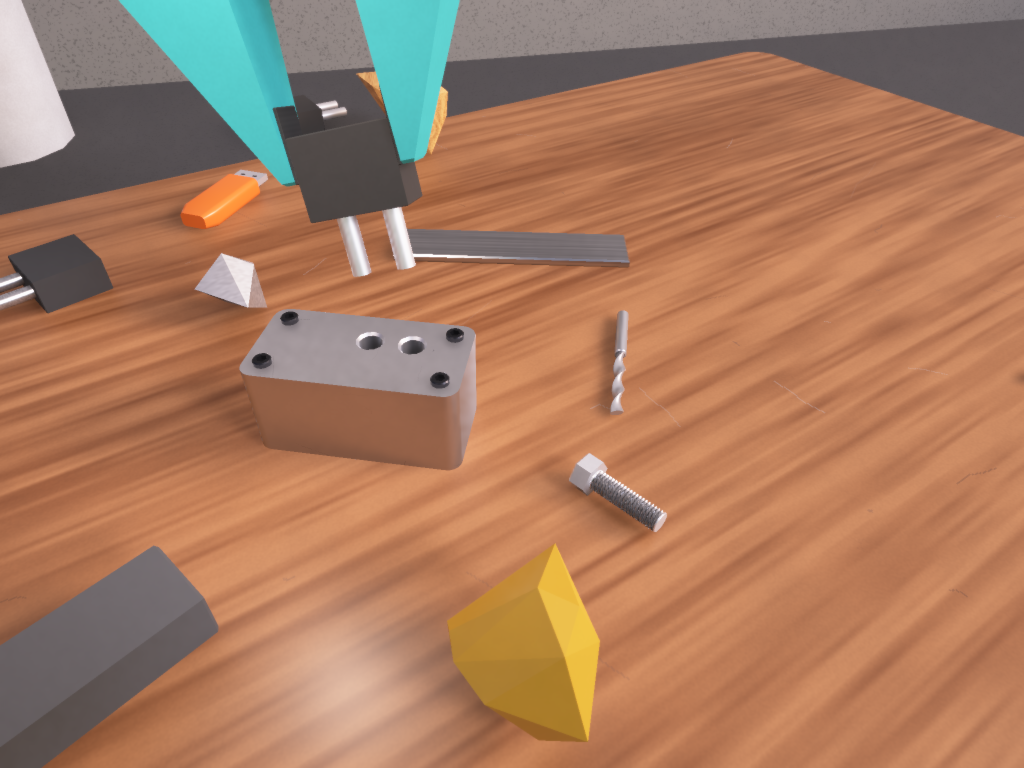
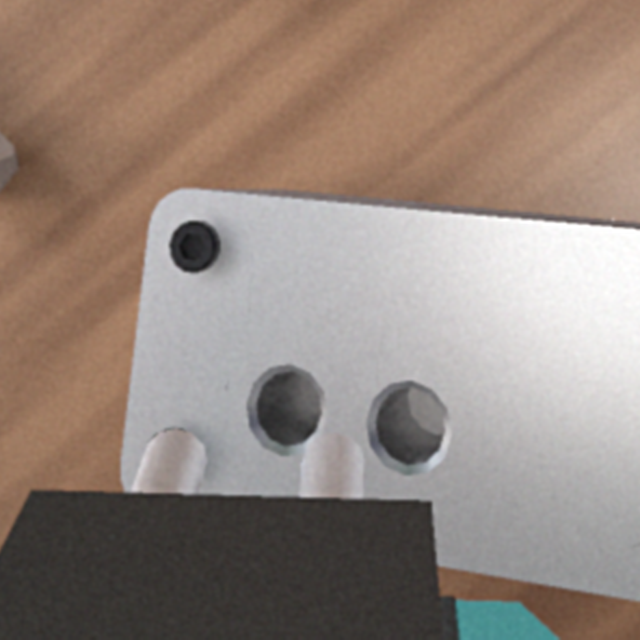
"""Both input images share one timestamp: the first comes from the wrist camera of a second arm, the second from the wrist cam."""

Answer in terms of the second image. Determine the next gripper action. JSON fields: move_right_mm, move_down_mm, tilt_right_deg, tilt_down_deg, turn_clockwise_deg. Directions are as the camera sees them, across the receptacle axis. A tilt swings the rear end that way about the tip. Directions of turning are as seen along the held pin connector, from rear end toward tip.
{"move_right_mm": 0.7, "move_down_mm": 1.0, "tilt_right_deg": -13, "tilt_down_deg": -17, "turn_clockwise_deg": 1}
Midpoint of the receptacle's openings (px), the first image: (391, 343)
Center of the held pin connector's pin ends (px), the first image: (384, 270)
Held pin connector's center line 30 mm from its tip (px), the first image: (351, 148)
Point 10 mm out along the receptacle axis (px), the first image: (387, 313)
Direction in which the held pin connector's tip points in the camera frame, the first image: [0.19, 0.90, 0.39]
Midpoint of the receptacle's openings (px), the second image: (346, 418)
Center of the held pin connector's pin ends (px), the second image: (254, 461)
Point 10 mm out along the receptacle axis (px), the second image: (316, 439)
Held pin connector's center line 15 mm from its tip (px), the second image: (230, 590)
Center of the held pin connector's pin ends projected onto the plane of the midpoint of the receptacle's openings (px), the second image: (339, 406)
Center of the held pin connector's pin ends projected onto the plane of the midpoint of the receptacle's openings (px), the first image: (393, 345)
